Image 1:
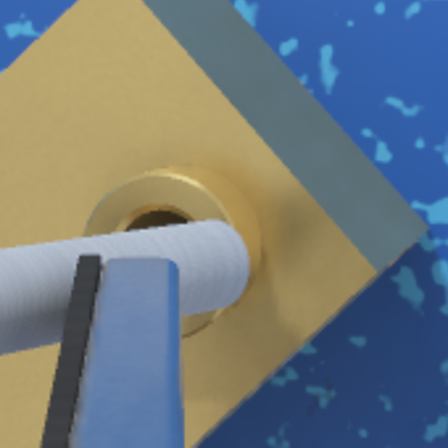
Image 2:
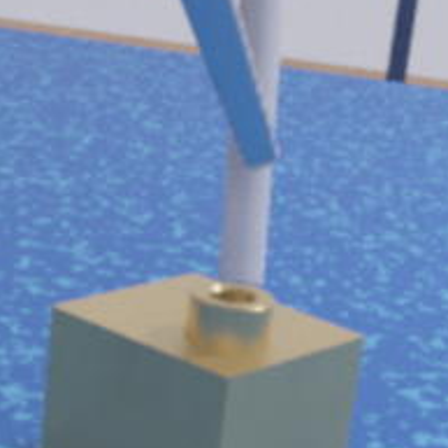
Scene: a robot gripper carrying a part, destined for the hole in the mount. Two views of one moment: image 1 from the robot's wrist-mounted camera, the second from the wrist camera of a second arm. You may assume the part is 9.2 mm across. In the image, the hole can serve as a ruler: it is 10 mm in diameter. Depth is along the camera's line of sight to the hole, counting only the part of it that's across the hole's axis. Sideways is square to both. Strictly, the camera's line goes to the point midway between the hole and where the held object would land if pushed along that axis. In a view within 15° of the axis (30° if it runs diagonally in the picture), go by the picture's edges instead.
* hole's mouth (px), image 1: (158, 256)
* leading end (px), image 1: (214, 264)
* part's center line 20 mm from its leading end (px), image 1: (90, 285)
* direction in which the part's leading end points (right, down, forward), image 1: [0.54, 0.12, 0.84]
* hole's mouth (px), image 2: (232, 294)
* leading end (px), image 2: (240, 283)
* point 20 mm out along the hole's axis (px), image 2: (244, 202)
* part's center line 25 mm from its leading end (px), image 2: (249, 161)
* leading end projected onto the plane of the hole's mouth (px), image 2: (237, 306)
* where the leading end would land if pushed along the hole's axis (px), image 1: (226, 258)
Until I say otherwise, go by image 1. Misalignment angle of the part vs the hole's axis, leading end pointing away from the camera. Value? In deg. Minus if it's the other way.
-19
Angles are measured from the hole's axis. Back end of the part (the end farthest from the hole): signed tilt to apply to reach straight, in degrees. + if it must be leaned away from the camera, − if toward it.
-19°
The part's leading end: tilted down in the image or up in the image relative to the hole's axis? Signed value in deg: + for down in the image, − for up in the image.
10
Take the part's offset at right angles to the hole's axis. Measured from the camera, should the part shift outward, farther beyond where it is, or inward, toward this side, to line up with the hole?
Outward
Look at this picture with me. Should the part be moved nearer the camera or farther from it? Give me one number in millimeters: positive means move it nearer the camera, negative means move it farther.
-7.0 mm
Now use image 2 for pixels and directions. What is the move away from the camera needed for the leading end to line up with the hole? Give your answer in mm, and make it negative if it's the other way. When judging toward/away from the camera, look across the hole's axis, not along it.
7.6
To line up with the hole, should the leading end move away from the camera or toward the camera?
away
